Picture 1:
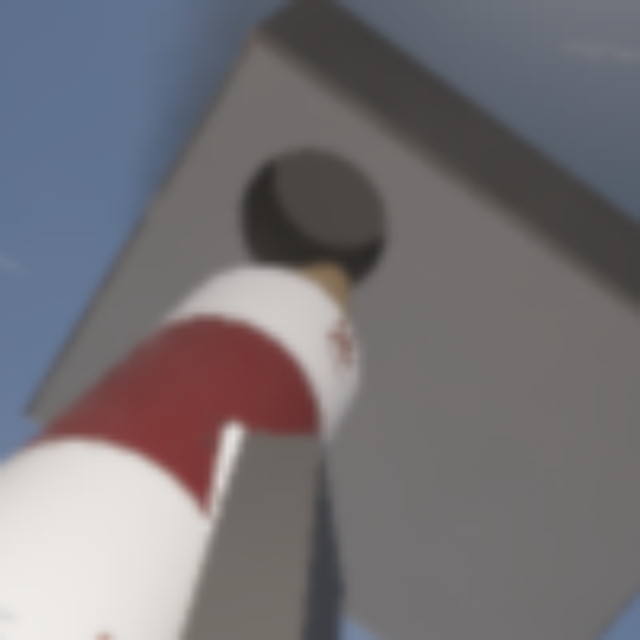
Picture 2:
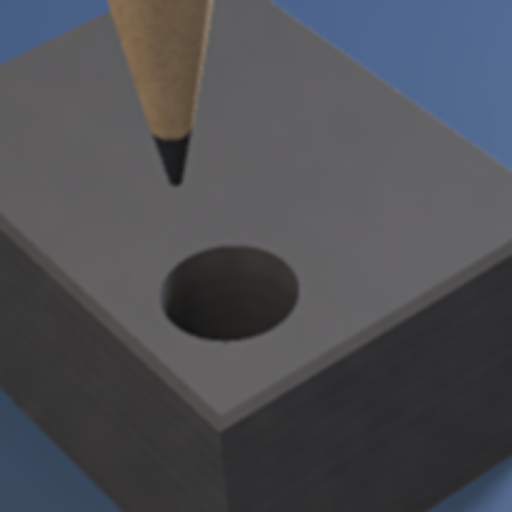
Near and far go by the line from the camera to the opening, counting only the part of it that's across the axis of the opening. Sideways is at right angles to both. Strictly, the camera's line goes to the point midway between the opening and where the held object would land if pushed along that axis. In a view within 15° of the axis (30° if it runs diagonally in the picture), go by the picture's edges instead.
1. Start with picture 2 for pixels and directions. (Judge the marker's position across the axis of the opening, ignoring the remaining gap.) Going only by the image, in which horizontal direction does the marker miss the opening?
Leftward
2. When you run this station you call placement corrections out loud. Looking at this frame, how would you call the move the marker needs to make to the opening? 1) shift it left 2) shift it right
2
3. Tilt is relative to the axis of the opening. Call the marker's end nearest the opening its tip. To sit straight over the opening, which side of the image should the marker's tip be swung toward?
Right
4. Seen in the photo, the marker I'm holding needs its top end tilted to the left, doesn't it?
Yes
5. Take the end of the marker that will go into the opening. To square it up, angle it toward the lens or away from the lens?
Toward the lens
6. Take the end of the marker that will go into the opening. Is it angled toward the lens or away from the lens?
Away from the lens
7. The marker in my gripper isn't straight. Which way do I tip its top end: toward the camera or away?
Away from the camera.
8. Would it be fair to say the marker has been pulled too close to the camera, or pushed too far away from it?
pushed
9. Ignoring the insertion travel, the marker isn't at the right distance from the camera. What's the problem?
It's too far from the camera.
